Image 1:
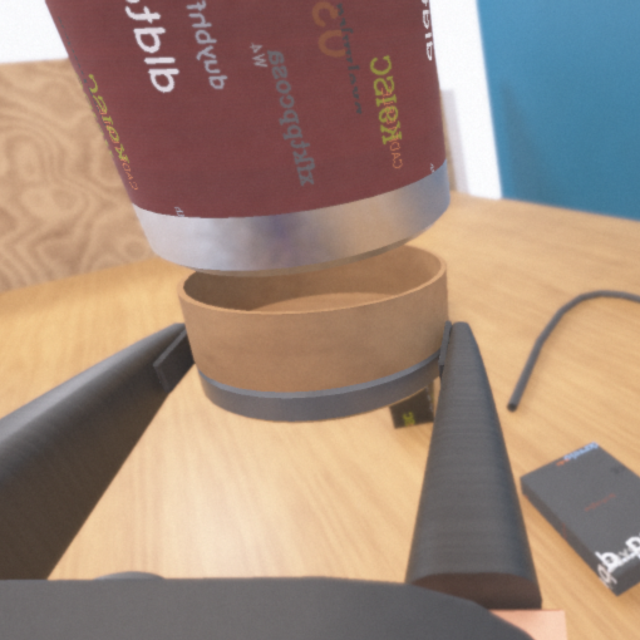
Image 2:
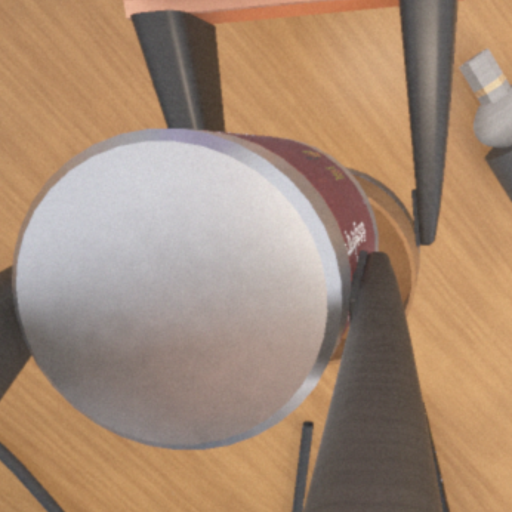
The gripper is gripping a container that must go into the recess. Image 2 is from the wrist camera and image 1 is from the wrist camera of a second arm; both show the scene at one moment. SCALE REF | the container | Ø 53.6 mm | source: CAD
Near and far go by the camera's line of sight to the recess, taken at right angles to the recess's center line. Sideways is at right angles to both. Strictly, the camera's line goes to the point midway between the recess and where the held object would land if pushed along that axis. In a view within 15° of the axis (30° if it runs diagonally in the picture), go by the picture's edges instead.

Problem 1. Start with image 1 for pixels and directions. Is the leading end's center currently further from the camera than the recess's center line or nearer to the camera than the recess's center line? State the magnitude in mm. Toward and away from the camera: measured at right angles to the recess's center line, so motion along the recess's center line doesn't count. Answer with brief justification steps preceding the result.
Image 1: leading end at (311, 219), recess at (320, 269)
Image 2: leading end at (277, 240), recess at (317, 277)
Let g be the gap along the axis, d the offset away from image 1's camera, and s the offset to the right in image 1
s ≈ -0.3 mm
In image 1 it looks 9.6 mm out along the axis: 0.96 g + 0.27 d = 9.6
In image 2 it looks -13.9 mm across the axis (right is positive): 0.83 d - 0.55 s = -13.9
Solving: g = 14.8 mm, d = -16.9 mm
Answer: 16.9 mm nearer
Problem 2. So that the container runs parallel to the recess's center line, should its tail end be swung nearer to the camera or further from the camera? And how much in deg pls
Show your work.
If it were straight, the container would be seen about 79° from end-on
It's seen about 72° from end-on
Its tail end leans 79 - 72 = 7° nearer to the camera, so its leading end points further from the camera
Answer: 7° further
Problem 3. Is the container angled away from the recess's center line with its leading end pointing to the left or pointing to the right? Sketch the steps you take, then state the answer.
Leading end at (311, 219)
30 mm back along its center line: (267, 41)
If it were straight, that would be at (286, 41)
The difference has a component of 18.9 px to the left
At about 6.52 px/mm, that's 18.9 / 6.52 = 2.9 mm
Its tail end leans asin(2.9 / 30) = 6° that way, so its leading end points to the right
Answer: Right
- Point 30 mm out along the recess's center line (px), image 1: (300, 128)
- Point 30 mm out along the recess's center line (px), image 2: (291, 319)
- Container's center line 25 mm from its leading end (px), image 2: (249, 256)
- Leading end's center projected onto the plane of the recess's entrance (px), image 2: (291, 225)
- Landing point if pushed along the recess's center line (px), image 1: (322, 291)
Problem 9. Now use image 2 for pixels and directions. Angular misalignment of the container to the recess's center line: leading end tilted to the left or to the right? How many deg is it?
2° left
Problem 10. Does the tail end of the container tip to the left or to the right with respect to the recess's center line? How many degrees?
2° right
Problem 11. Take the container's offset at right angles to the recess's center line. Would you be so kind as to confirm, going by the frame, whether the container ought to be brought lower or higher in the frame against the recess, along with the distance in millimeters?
Lower, 15.4 mm
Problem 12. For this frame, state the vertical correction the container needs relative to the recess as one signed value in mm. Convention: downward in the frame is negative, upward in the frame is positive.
-15.4 mm
